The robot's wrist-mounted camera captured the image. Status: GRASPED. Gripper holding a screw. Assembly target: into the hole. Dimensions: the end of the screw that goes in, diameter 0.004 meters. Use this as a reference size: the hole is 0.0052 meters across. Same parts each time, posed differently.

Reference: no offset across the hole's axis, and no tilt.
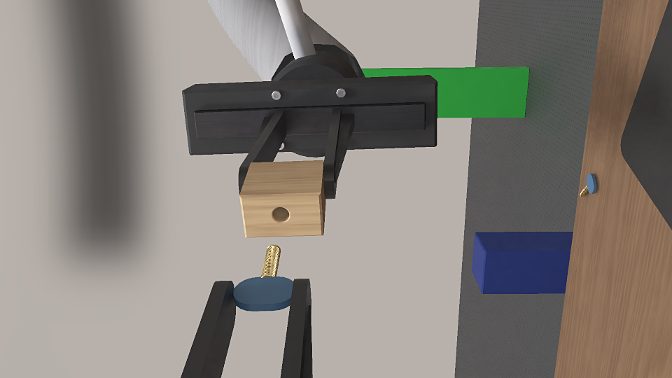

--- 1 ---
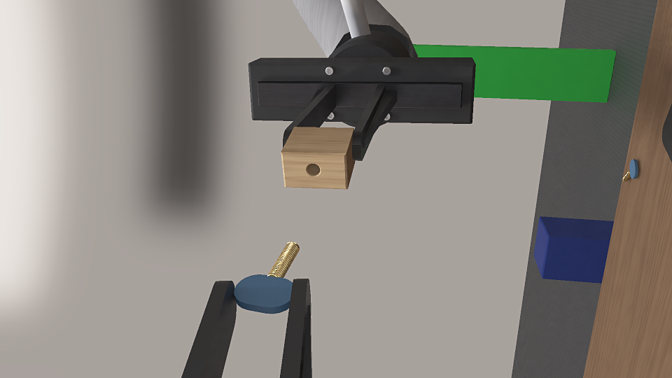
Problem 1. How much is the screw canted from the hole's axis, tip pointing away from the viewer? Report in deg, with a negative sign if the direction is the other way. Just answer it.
-5
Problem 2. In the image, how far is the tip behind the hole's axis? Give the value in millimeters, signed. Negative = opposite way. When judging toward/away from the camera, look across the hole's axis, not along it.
-11.3
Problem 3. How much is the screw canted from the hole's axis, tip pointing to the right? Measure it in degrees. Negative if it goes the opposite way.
7
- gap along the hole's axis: 62.5 mm

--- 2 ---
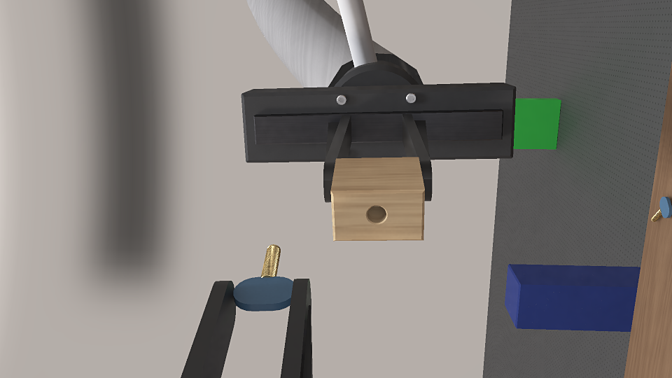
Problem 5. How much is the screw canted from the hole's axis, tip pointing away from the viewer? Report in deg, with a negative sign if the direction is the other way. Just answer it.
-3
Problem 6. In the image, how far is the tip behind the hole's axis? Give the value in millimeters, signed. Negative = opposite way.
15.3
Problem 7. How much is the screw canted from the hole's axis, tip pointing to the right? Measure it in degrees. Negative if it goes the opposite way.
-3
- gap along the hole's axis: 0.9 mm

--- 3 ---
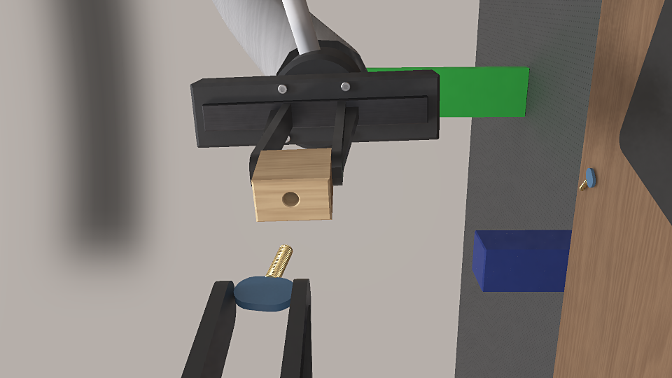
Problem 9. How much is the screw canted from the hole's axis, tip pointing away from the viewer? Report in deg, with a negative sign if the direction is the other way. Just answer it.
-2
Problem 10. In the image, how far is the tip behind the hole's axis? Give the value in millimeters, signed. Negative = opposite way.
0.3
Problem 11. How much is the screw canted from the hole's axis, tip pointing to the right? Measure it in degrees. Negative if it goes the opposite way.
10
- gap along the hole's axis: 28.1 mm

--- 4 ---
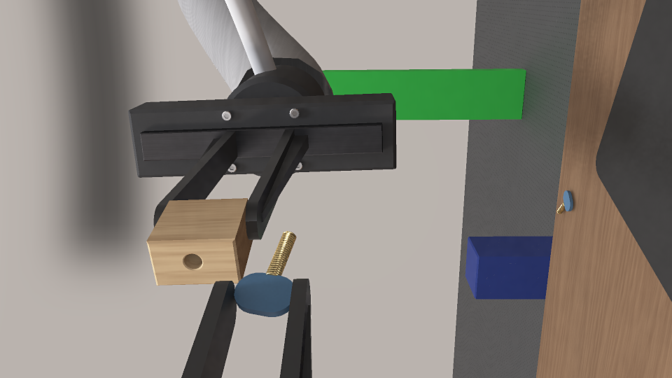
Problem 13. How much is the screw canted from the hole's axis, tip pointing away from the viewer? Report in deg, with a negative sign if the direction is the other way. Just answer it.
-22
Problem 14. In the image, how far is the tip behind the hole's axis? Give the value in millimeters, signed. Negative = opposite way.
-18.1
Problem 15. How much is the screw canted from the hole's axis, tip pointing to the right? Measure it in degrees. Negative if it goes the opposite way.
8
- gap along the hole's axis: 1.7 mm
